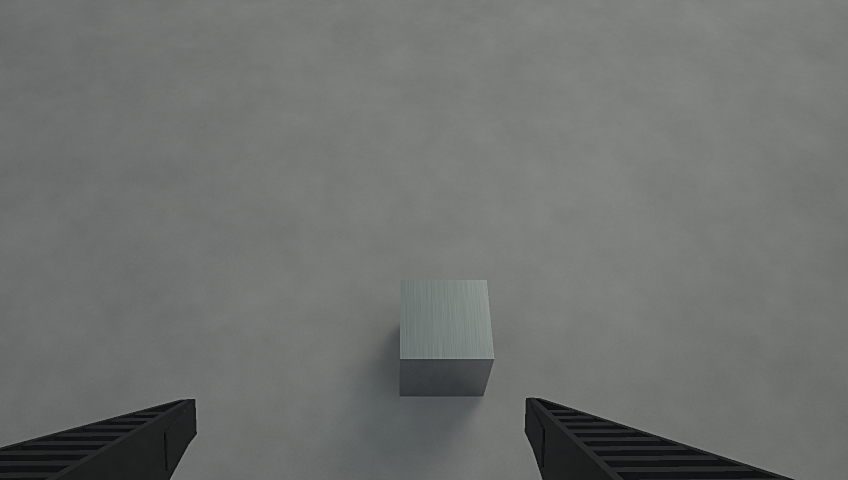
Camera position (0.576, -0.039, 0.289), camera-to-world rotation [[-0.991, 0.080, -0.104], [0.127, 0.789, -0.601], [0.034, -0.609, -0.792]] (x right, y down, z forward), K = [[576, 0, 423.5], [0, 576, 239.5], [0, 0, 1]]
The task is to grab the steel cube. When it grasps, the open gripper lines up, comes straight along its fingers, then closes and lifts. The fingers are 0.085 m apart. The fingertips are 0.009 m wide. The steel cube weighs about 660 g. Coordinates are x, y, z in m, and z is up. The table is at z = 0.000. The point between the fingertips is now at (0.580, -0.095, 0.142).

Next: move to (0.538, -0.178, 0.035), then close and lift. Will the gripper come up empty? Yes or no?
No

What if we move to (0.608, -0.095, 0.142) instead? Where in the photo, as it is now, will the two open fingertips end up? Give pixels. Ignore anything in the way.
(81, 429) and (418, 427)

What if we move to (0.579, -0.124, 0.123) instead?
(224, 350) and (495, 350)

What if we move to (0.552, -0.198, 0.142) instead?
(303, 136) and (532, 139)
